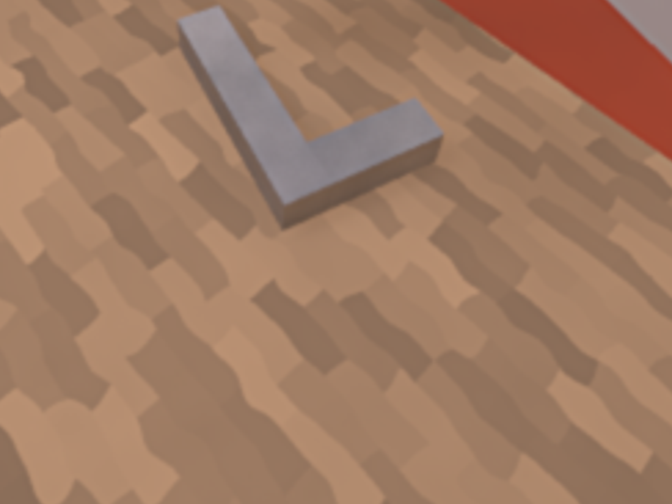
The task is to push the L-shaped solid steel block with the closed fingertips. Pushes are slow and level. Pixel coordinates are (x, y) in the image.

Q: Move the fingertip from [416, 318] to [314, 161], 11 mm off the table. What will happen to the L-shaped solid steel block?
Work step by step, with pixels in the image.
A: In the image, it goes mostly up.
The center of mass is at [288, 122].
The push's line passes through the center of mass.
Pushing up, through the center of mass, slides it with almost no turn.
Answer: It slides along with almost no turn.
